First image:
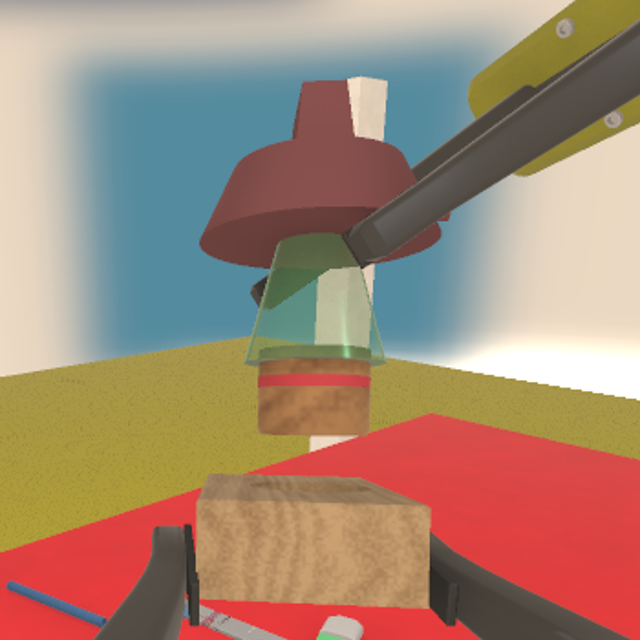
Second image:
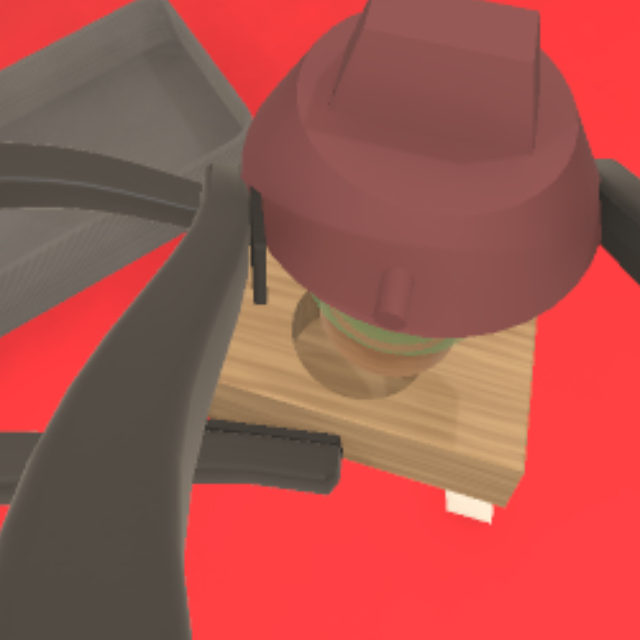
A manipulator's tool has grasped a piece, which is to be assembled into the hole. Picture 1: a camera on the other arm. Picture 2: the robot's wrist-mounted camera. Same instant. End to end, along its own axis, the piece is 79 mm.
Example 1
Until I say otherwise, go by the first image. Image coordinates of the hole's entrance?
(309, 486)
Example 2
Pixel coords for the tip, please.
(312, 435)
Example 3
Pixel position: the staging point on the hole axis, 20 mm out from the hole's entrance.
(310, 400)
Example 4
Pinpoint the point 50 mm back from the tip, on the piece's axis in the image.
(316, 224)
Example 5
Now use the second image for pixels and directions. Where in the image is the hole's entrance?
(360, 332)
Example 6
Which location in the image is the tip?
(387, 313)
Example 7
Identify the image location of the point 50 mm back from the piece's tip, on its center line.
(422, 152)
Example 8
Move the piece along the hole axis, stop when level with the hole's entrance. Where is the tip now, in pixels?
(381, 342)
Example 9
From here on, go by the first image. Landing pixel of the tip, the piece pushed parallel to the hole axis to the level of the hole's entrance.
(311, 484)
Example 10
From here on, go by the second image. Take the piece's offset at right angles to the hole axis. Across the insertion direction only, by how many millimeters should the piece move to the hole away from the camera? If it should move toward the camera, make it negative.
+1 mm
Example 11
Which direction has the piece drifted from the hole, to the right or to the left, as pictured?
It has drifted to the right.
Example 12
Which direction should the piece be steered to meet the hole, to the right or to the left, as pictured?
It should be steered to the left.
